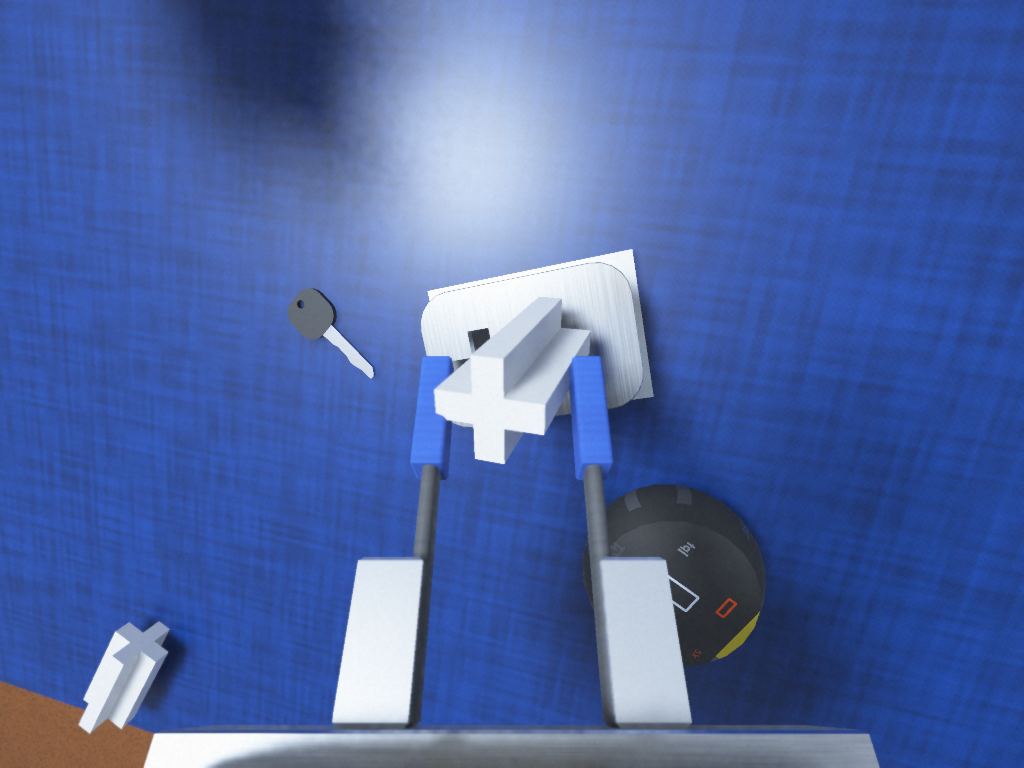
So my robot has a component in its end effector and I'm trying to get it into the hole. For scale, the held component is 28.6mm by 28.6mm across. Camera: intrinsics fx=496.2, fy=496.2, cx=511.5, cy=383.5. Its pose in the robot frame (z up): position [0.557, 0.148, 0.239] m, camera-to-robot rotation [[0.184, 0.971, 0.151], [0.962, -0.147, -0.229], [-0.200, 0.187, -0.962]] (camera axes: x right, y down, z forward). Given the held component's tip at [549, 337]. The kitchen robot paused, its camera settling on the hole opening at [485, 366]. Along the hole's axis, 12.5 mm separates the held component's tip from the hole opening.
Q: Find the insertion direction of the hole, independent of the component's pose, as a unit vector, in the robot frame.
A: [0.00, 0.00, -1.00]
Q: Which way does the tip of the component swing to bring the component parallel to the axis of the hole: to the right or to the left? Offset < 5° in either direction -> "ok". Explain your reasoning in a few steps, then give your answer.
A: Tip at [549, 337]
50 mm back along its center line: [500, 396]
If it were straight, that would be at [523, 357]
The difference has a component of 24.3 px to the left
At about 3.82 px/mm, that's 24.3 / 3.82 = 6.4 mm
Its rear end leans asin(6.4 / 50) = 7° that way, so its tip points to the right
So: Left
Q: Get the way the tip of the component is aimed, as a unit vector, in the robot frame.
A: [-0.19, 0.17, -0.97]
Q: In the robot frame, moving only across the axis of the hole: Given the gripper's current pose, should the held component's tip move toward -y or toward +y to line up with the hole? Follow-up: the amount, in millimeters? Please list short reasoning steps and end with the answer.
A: Move to the right ≈ -26.5 mm, along [0.19, 0.98, 0.00]
Move toward the bottom of the picture ≈ 13.0 mm, along [0.98, -0.19, 0.00]
y: -26.5 × 0.98 + 13.0 × -0.19 = -28.4 mm
So: 28.4 mm -y
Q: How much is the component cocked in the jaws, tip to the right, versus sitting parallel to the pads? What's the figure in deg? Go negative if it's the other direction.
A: +19
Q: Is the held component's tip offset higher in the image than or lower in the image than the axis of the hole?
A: Higher
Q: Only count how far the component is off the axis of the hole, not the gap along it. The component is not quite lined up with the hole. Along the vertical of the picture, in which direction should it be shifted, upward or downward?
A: Downward
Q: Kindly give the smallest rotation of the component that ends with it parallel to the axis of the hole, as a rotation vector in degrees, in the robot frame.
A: [-10, -11, 0]
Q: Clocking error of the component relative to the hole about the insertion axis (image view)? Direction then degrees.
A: CW 14 deg
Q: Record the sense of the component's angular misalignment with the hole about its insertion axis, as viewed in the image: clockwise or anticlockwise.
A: clockwise
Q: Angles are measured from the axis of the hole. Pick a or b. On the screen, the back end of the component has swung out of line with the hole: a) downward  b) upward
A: a
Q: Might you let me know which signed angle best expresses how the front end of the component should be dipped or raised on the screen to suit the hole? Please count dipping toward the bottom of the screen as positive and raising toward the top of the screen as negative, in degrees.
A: +12°
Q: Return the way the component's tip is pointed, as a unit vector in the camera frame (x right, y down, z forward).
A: [0.32, -0.39, 0.87]
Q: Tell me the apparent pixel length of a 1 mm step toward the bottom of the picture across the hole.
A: 2.5
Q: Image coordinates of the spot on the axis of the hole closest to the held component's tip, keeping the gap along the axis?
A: [476, 371]
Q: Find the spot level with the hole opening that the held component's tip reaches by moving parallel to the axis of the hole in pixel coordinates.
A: [553, 334]
